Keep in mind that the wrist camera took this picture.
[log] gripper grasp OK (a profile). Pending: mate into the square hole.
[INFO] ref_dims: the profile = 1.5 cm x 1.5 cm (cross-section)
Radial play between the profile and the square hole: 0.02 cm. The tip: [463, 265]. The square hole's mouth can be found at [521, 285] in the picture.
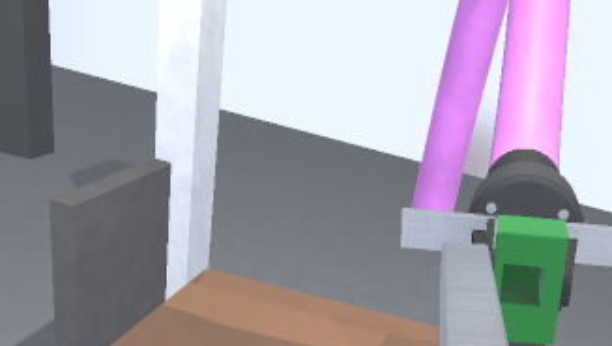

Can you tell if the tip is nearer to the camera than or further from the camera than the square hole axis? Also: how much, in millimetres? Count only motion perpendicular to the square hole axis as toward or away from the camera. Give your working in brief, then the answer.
Tip at [463, 265], square hole at [521, 285]
Gap along the axis ≈ 28.7 mm
Pushed straight in, it lands at [469, 241]
Its miss has a component of 38.6 px nearer to the camera
Scale that way ≈ 2.62 px/mm
Offset = 38.6 / 2.62 = 14.7 mm
Answer: 14.7 mm nearer
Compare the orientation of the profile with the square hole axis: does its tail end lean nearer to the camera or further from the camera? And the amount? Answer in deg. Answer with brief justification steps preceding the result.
If it were straight, the profile would be seen about 18° from end-on
It's seen about 18° from end-on
Its tail end leans 18 - 18 = 0°
Answer: 0 degrees
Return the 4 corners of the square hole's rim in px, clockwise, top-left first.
[503, 263], [544, 267], [539, 306], [499, 302]
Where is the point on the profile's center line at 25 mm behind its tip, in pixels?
[466, 291]
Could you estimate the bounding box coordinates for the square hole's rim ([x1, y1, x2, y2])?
[499, 263, 544, 306]
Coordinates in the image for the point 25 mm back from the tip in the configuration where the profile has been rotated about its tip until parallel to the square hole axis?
[457, 290]
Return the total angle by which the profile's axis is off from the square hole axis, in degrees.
6
